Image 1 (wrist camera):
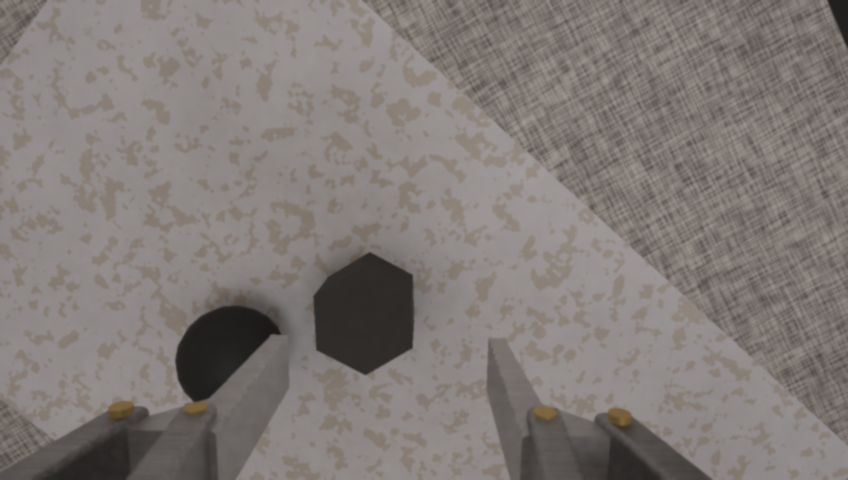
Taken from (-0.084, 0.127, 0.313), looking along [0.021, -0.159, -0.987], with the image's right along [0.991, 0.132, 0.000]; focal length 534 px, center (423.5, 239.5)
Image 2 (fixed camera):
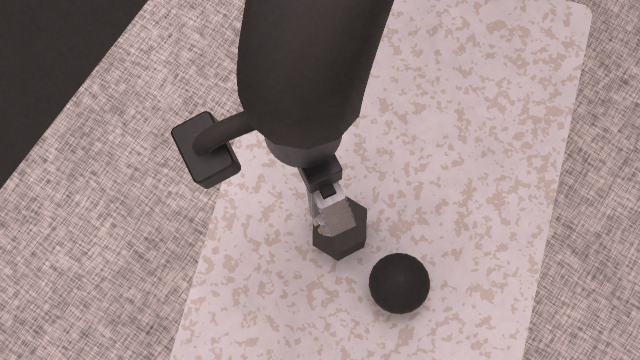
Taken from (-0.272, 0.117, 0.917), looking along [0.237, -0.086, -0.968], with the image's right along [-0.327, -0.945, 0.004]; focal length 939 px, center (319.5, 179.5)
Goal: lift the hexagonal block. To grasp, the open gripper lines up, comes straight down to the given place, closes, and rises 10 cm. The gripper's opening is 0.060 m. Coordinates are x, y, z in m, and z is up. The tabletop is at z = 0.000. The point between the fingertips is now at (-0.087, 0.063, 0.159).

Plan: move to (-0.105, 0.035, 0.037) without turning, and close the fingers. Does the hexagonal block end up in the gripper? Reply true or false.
true
